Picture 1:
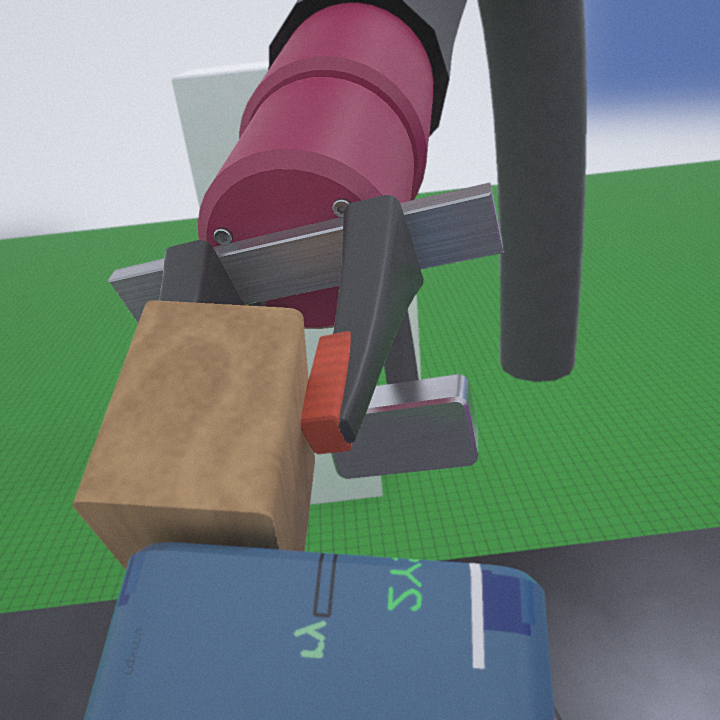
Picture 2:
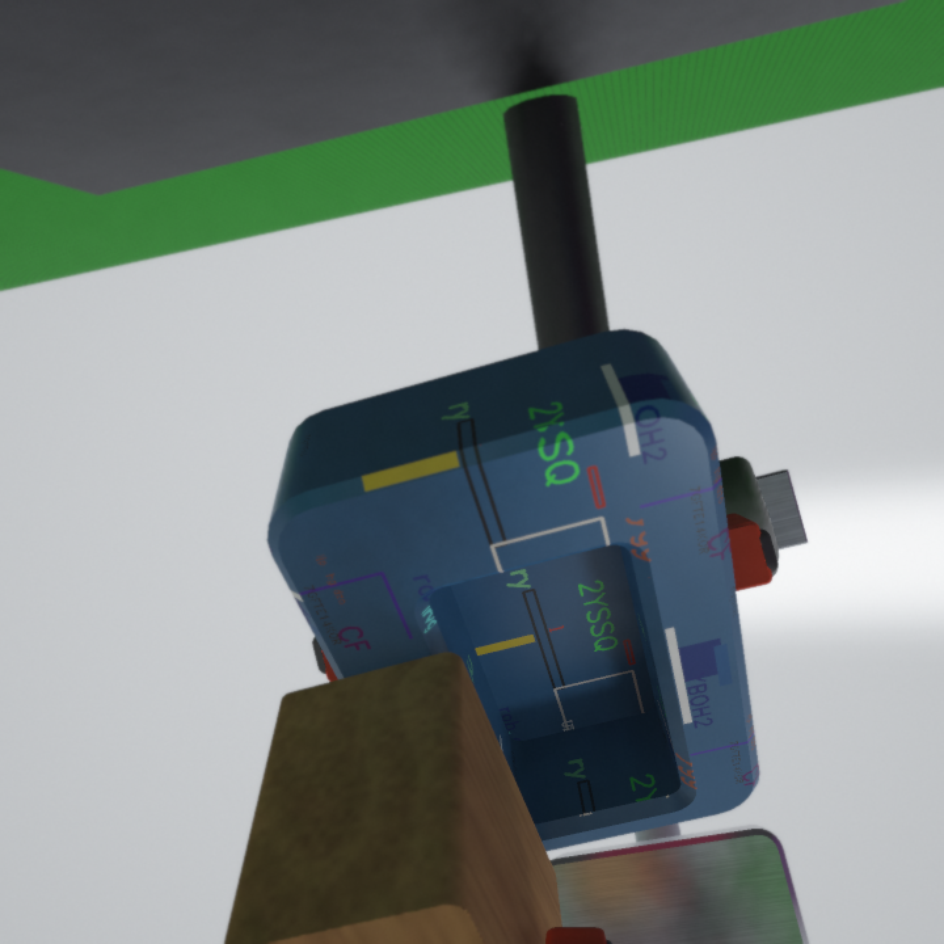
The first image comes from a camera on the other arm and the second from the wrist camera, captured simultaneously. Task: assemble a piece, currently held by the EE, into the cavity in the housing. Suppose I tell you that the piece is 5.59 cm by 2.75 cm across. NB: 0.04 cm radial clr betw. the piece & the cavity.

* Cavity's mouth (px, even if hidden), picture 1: (353, 611)
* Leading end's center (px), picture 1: (206, 576)
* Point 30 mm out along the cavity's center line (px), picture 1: (365, 457)
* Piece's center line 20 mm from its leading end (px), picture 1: (228, 469)
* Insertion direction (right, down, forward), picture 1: [-0.08, 0.83, -0.56]
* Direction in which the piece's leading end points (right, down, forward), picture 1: [-0.06, 0.79, -0.61]
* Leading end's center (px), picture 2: (430, 796)
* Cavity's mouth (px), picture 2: (569, 713)
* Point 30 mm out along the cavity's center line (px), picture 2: (609, 911)
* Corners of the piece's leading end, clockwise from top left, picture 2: (275, 695), (457, 648), (558, 880), (408, 913)
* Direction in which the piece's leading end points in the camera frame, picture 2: [-0.03, -0.50, 0.86]
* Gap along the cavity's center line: 2.0 mm
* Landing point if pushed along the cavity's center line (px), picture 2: (430, 785)
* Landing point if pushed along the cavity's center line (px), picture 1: (203, 588)
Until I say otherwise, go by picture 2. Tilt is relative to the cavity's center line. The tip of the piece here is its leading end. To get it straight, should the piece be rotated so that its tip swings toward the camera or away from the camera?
Toward the camera
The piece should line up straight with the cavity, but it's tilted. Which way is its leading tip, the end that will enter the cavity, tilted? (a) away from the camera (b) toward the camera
a
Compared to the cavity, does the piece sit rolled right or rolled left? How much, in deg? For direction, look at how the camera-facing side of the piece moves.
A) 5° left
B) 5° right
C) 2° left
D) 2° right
C
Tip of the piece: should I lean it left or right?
Left.
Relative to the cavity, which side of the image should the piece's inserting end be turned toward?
Left
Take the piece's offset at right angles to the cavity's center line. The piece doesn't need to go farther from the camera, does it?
No, it doesn't.
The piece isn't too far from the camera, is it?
Yes, it is.
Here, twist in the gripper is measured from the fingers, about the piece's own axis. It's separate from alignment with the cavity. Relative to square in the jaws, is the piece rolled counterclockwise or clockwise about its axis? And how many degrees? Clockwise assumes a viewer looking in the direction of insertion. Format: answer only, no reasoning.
20° counterclockwise
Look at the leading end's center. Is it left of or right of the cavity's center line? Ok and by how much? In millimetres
22.7 mm left
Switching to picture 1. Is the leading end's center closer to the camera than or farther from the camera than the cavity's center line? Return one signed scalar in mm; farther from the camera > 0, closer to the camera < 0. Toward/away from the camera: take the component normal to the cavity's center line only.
-5.2
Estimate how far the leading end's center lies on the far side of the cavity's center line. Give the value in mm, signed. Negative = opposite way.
-5.2
